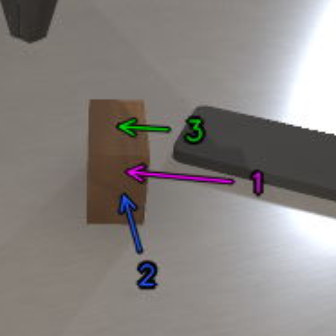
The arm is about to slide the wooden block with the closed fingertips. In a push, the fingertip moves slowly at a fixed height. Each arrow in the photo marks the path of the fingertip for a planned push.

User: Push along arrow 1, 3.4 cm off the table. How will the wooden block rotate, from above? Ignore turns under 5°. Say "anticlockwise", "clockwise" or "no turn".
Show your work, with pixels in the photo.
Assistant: The push goes from [231, 181] to [128, 172].
In the photo, it goes mostly left.
The center of mass is at [115, 160]. Projected to the push's height, it's at [116, 144].
The push's line passes below the center of mass.
Pushing left, below the center of mass, turns it clockwise.
Answer: clockwise
